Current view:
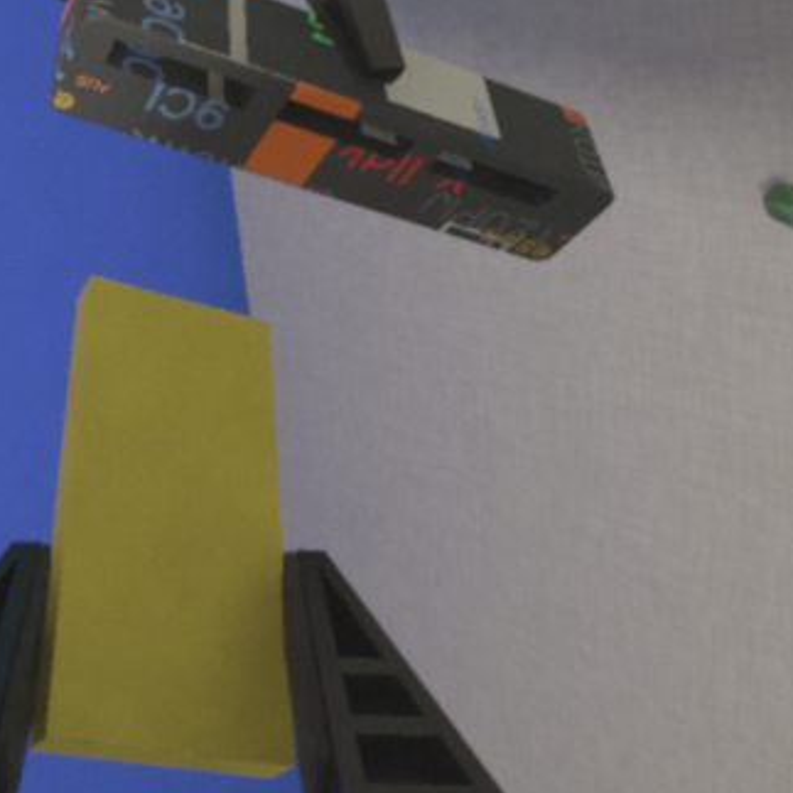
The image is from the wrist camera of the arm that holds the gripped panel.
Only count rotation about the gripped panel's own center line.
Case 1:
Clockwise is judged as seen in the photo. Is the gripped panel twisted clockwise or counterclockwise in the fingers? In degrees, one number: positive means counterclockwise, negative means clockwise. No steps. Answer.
-21
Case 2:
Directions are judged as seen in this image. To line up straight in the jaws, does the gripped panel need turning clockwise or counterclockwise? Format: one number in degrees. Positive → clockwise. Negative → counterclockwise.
-21
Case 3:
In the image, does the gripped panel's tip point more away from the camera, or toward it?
Away
